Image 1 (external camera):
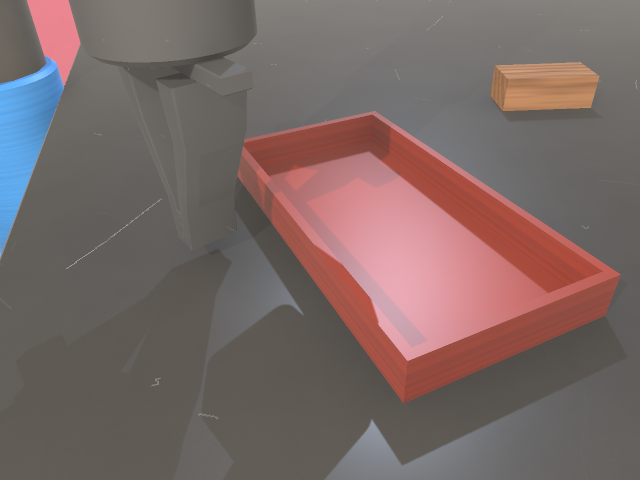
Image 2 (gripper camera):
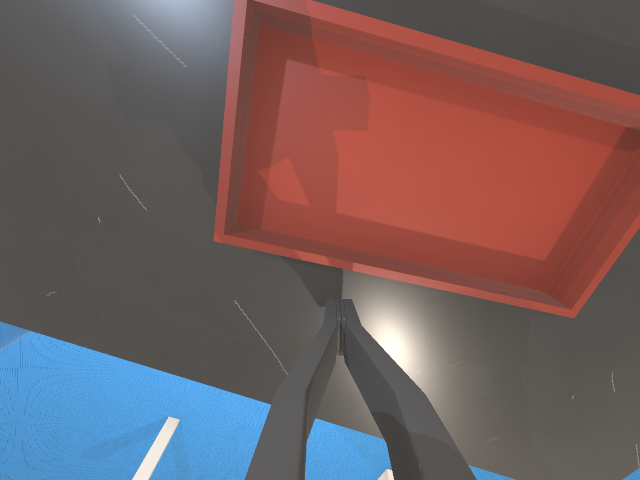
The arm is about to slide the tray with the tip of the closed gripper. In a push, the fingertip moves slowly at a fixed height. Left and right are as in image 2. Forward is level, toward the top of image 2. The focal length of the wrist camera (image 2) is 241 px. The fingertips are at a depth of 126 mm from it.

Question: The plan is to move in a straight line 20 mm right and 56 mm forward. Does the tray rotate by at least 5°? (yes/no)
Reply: yes
